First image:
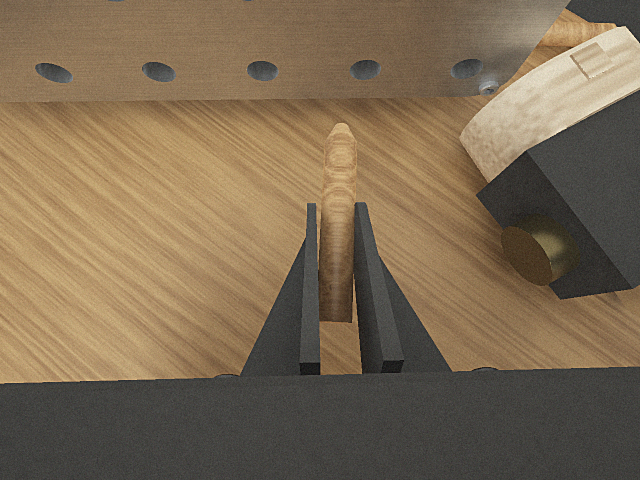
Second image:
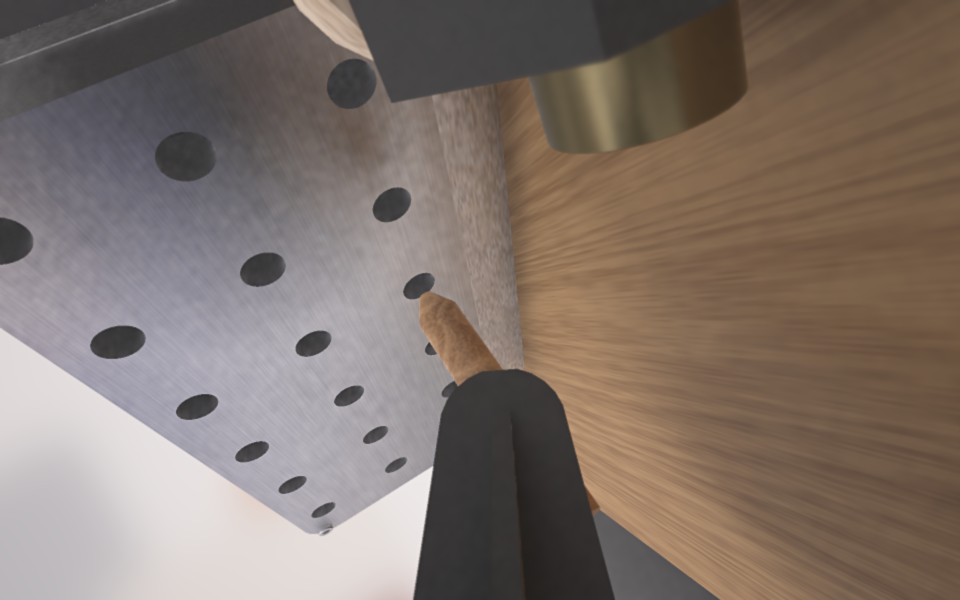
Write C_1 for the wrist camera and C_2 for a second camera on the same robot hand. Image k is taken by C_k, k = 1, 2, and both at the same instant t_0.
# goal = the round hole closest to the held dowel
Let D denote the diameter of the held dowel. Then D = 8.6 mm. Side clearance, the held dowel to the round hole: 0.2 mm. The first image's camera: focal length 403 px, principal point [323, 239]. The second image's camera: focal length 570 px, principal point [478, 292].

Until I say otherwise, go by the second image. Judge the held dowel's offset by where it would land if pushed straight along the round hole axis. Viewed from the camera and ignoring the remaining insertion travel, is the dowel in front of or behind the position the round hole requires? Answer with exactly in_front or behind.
behind

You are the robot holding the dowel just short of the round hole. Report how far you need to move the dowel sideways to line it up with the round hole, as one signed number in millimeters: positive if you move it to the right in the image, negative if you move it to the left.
+6 mm

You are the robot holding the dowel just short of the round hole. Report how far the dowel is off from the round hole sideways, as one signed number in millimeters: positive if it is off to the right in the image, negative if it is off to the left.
-6 mm

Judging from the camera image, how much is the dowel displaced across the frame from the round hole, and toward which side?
6 mm toward the left

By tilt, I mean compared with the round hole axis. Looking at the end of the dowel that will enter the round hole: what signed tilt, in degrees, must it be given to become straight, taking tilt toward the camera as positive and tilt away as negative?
-4°

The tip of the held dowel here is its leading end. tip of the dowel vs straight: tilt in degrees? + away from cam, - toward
-4°

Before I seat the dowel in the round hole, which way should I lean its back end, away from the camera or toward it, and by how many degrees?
Toward the camera, by 4 degrees.
